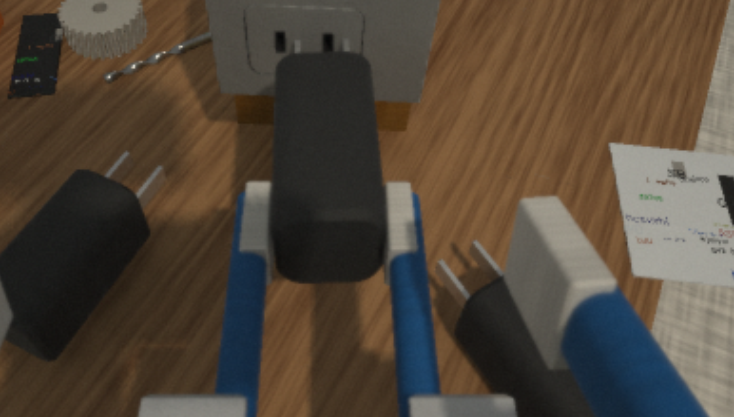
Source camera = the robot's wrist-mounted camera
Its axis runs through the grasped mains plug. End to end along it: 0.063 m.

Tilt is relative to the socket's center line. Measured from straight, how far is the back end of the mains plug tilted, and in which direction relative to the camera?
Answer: 2°, toward the camera

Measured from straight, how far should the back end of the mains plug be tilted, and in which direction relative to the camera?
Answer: 2°, away from the camera

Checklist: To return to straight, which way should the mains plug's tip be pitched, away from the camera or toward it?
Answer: The tip should be pitched 2° toward the camera.

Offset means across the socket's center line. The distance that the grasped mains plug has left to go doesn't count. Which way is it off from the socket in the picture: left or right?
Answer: Right

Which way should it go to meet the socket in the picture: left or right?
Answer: Left

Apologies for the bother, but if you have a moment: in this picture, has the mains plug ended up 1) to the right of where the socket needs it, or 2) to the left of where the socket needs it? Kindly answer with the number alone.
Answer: 1

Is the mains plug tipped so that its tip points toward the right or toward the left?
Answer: Its tip points toward the left.

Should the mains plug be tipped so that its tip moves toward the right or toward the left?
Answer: Its tip should move toward the right.

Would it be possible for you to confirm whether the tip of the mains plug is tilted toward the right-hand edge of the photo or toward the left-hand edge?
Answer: It is tilted toward the left-hand edge.
